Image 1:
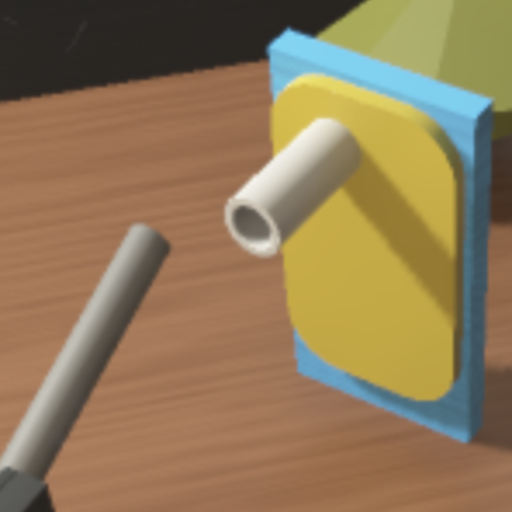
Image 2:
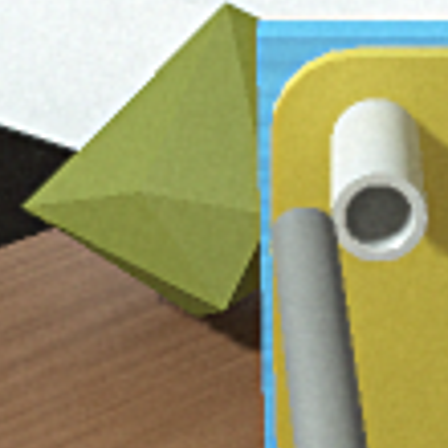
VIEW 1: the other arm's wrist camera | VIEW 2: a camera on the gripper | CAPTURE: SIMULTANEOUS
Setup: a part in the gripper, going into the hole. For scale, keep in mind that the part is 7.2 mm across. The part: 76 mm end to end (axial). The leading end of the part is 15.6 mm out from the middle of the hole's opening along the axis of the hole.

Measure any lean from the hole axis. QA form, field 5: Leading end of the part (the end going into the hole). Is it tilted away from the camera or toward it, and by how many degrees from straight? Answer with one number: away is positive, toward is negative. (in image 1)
-11°
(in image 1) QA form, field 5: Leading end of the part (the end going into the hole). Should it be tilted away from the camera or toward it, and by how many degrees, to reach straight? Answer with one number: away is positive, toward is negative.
11°
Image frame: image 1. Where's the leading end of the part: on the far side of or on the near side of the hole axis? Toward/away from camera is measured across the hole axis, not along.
Far side
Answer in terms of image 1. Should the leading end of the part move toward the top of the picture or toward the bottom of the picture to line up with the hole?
Down
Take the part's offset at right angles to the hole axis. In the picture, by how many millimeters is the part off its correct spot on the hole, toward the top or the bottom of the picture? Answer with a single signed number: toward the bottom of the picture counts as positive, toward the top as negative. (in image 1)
-10 mm
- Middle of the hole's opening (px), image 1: (251, 227)
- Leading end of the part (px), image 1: (151, 238)
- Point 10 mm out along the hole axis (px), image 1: (217, 260)
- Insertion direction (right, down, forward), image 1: [0.49, -0.67, 0.56]
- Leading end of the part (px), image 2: (303, 231)
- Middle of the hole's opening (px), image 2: (379, 217)
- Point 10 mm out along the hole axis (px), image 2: (380, 251)
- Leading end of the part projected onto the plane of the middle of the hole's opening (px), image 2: (305, 179)
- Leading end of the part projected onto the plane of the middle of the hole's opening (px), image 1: (206, 187)
